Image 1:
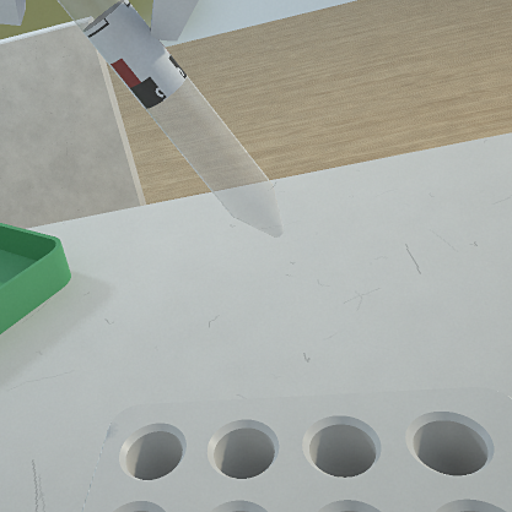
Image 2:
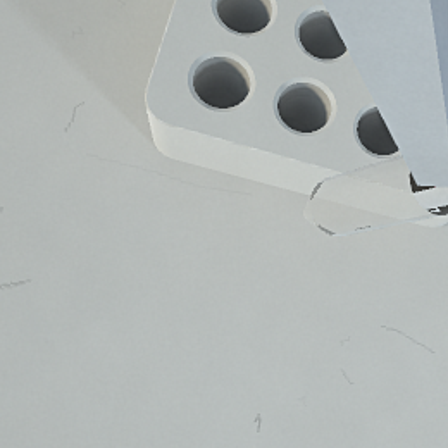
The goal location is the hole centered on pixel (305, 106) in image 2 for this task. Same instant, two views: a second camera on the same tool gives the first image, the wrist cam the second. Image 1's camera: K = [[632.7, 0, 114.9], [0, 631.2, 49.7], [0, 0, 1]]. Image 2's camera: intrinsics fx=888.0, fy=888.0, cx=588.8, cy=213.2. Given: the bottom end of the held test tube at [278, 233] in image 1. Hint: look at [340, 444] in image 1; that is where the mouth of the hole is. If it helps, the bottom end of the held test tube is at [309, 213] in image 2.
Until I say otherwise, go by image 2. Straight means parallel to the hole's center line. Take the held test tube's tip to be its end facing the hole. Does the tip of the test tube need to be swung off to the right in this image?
Yes.
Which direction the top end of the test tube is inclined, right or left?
It is inclined to the right.
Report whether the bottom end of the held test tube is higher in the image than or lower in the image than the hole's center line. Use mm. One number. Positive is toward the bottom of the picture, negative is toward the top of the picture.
32
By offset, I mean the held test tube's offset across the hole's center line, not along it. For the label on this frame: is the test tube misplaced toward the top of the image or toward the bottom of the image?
Bottom
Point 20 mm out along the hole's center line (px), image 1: [320, 361]
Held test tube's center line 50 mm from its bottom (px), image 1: [156, 80]
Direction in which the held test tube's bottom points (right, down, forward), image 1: [0.62, 0.77, 0.15]
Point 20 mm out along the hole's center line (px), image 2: [314, 86]
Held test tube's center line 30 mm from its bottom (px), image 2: [387, 193]
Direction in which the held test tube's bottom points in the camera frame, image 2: [-0.72, 0.13, 0.68]
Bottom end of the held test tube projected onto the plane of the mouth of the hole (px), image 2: [295, 229]
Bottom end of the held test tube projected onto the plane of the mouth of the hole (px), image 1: [306, 345]
